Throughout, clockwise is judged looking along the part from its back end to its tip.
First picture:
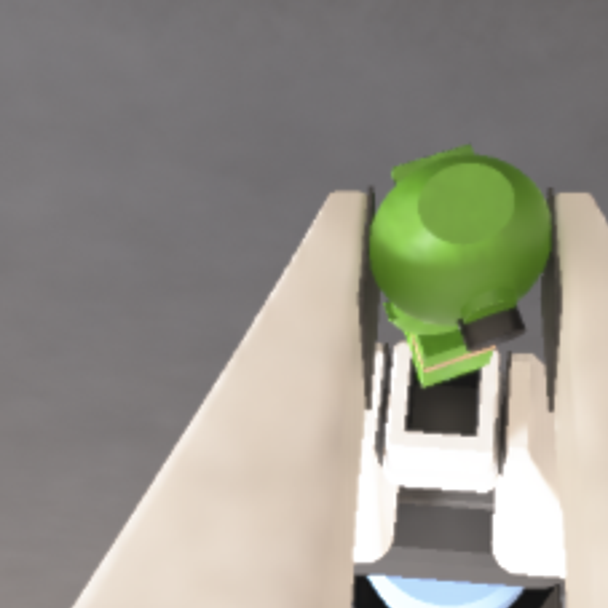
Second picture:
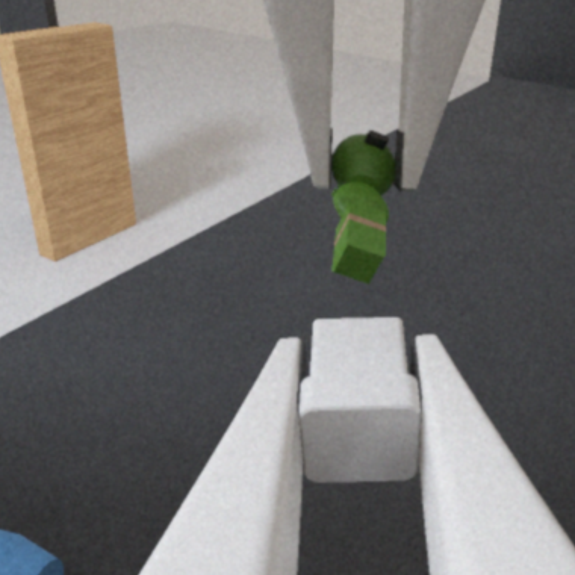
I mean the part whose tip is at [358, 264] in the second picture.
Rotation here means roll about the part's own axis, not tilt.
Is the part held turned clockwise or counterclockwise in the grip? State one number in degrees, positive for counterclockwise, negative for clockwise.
+20
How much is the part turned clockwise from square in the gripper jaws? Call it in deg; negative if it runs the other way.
-20
